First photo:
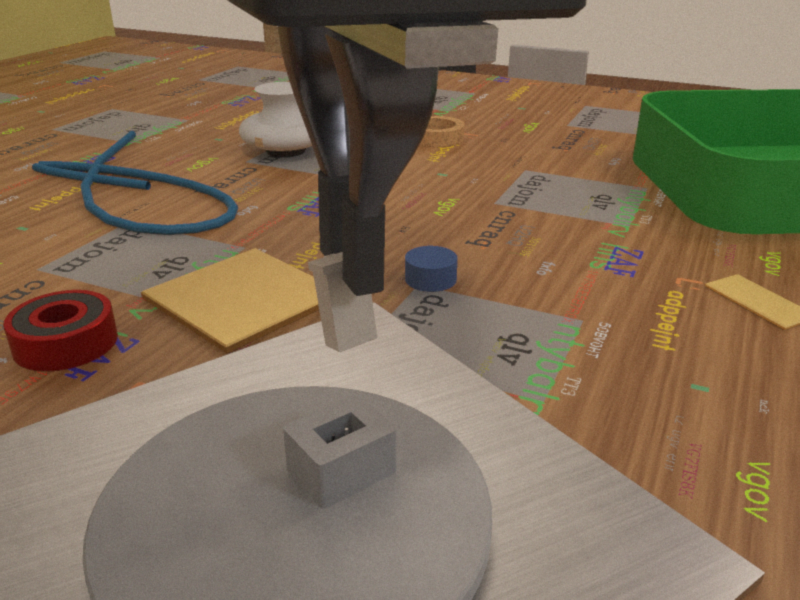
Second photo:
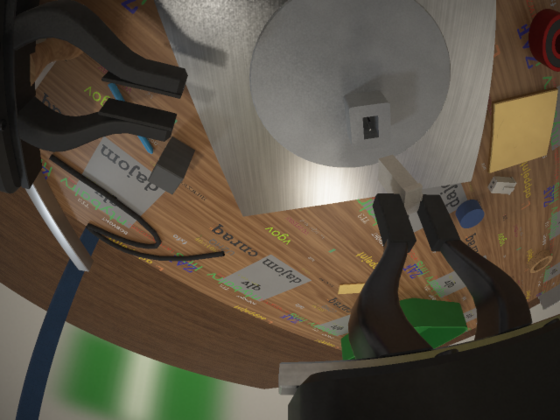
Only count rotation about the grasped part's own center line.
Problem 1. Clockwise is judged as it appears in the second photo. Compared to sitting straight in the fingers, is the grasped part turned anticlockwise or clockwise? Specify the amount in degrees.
anticlockwise, 13°

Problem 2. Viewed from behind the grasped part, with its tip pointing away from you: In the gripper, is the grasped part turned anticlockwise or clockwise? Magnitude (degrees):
anticlockwise, 13°

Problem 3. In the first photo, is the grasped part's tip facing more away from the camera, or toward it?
away
